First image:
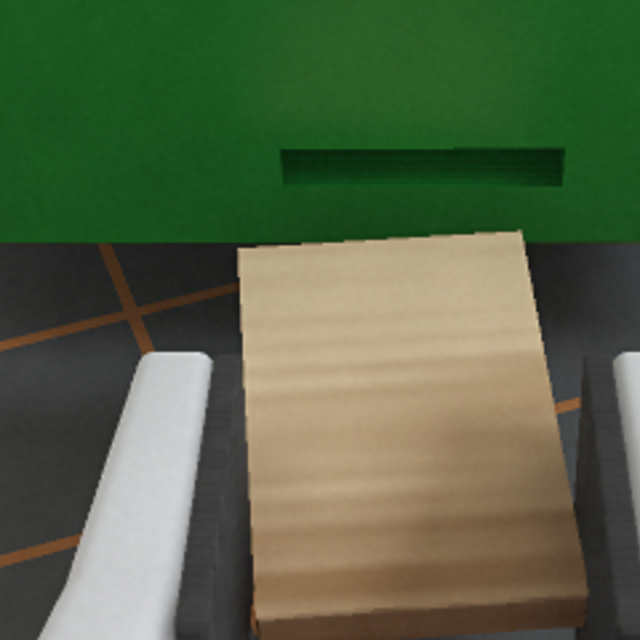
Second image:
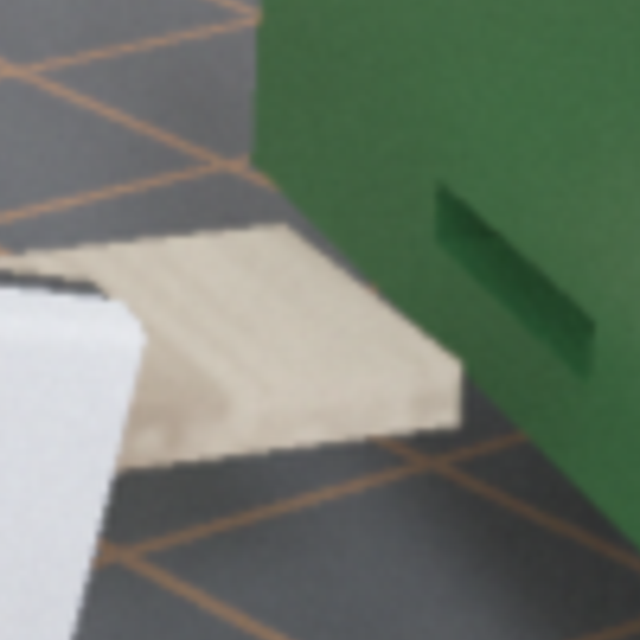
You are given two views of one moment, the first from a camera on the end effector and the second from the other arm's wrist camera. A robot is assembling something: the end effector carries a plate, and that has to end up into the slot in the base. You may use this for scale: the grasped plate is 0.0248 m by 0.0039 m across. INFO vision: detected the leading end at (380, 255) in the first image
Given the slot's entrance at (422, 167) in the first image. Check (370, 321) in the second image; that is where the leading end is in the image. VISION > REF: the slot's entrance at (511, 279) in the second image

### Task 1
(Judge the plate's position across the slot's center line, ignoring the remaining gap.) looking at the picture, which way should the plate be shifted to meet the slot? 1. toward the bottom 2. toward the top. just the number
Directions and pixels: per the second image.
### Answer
2
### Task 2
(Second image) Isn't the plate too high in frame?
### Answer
No
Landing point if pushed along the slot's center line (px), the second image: (484, 311)
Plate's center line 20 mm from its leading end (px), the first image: (399, 418)
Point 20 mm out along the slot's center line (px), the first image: (422, 323)
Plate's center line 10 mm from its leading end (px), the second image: (222, 339)
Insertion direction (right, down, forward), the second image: [0.94, -0.11, 0.33]
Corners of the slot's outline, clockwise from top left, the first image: (279, 149), (565, 148), (562, 186), (282, 187)
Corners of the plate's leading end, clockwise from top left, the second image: (286, 224), (463, 363), (459, 424), (283, 282)
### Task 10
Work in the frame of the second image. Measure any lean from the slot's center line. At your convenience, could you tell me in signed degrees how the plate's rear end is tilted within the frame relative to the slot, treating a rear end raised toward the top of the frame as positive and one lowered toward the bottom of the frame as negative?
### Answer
-2°
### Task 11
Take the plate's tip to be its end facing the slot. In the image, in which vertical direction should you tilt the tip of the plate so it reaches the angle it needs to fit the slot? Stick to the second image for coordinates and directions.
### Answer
Down
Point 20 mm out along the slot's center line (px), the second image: (202, 305)
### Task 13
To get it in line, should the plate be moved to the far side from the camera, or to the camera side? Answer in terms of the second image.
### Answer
To the camera side, 5 mm.
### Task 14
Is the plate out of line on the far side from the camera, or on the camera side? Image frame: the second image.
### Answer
On the far side from the camera, 5 mm.
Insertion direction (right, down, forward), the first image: [0.01, -0.76, 0.65]
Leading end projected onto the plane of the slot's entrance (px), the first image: (381, 198)
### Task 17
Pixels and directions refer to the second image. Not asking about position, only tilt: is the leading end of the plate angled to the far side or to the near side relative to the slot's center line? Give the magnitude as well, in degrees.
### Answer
5° to the far side
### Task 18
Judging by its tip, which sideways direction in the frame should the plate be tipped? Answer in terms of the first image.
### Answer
Right
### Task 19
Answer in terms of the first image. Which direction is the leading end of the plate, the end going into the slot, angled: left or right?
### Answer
left
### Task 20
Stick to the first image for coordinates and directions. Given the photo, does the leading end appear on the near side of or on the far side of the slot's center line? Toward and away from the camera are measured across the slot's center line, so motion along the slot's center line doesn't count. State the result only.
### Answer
Far side
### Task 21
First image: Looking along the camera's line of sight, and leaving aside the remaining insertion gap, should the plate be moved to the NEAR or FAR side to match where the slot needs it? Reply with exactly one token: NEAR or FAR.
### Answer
NEAR
